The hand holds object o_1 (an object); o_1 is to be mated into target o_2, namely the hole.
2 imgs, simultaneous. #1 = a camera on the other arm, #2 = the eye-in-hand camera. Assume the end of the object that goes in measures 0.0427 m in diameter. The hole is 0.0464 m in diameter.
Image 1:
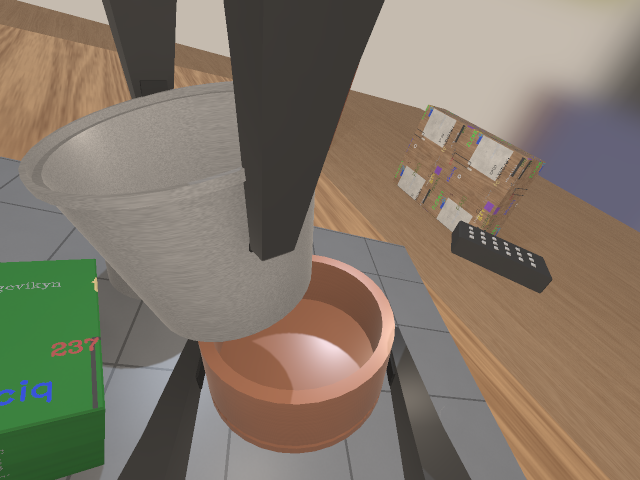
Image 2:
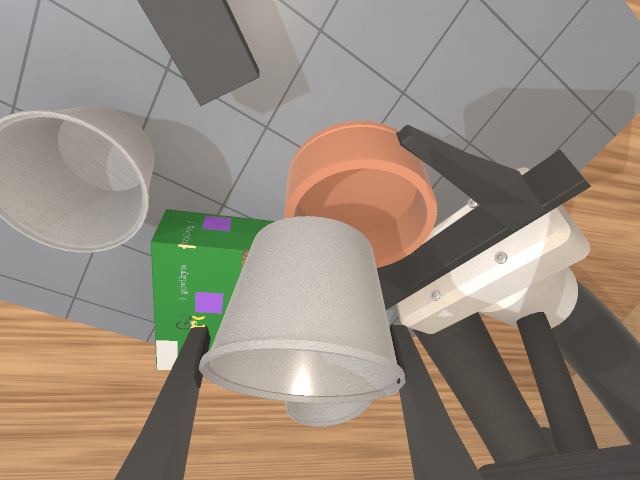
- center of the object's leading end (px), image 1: (235, 277)
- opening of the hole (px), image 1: (297, 312)
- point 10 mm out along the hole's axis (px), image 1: (298, 285)
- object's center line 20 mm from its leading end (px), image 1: (215, 218)
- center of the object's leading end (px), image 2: (312, 253)
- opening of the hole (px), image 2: (359, 223)
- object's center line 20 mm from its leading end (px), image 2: (308, 305)
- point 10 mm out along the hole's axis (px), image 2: (362, 244)
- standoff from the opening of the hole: 6.1 mm
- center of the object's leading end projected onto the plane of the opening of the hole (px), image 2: (312, 241)
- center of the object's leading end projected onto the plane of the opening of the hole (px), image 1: (237, 293)
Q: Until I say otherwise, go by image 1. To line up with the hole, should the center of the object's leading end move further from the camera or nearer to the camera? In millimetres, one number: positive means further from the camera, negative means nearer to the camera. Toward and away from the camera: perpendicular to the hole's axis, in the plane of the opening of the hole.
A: -9.4
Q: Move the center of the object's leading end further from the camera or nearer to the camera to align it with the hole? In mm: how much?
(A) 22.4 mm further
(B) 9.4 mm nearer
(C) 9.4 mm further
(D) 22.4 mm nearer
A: B
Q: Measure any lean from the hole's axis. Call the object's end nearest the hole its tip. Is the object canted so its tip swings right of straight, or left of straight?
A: Right
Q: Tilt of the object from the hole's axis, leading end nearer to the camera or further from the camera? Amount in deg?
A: 1° further
